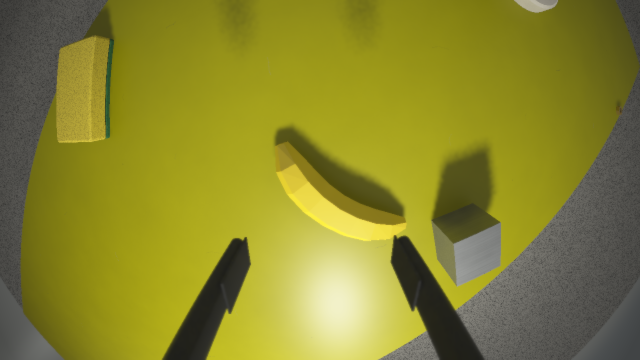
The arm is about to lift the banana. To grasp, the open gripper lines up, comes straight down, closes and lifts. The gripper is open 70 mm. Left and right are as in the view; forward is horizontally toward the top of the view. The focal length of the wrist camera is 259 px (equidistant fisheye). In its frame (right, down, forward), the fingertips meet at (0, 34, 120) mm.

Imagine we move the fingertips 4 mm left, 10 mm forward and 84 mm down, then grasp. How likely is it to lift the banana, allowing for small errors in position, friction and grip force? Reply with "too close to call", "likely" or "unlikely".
too close to call
